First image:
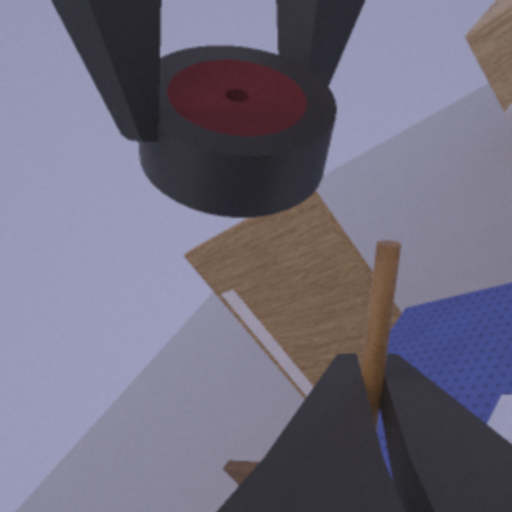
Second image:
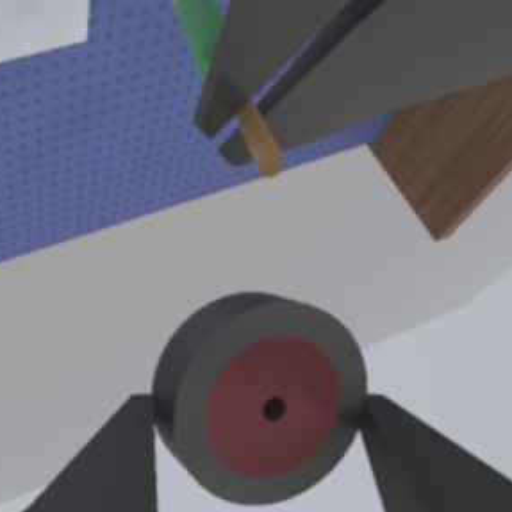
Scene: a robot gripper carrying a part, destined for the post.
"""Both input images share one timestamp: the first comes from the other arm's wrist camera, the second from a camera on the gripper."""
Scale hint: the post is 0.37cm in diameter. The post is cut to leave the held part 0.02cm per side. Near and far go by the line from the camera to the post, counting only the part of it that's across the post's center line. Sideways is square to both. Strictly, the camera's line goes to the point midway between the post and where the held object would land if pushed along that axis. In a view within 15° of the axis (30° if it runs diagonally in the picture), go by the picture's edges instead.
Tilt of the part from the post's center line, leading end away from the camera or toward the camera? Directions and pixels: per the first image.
Away

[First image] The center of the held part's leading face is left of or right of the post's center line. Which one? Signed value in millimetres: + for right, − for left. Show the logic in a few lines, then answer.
Leading end at [232, 160], post at [388, 243]
Gap along the axis ≈ 8.1 mm
Pushed straight on, it lands at [232, 207]
Its miss has a component of 155.9 px left
Scale that way ≈ 5.99 px/mm
Offset = 155.9 / 5.99 = 26.0 mm
Final answer: -26.0

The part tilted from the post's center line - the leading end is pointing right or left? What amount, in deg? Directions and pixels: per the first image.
Left, 7°

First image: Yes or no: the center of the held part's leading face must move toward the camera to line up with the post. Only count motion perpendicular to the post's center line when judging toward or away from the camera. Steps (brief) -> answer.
The first image: leading end at [232, 160], post at [388, 243]
The second image: leading end at [241, 388], post at [271, 164]
Let g be the gap along the axis, d the offset away from the first image's camera, and s the offset to the right in the first image
s ≈ -26.0 mm
In the first image it looks 12.4 mm out along the axis: 0.97 g + 0.24 d + 0.03 s = 12.4
In the second image it looks -19.8 mm across the axis (right is positive): -0.99 d - 0.11 s = -19.8
Solving: g = 7.9 mm, d = 22.9 mm
Final answer: Yes
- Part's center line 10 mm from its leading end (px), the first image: [236, 106]
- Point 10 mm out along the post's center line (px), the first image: [397, 172]
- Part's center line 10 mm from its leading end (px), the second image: [268, 405]
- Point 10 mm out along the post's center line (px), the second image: [284, 193]
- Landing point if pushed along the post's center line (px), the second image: [234, 360]

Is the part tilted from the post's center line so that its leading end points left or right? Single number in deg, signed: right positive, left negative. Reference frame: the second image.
-22
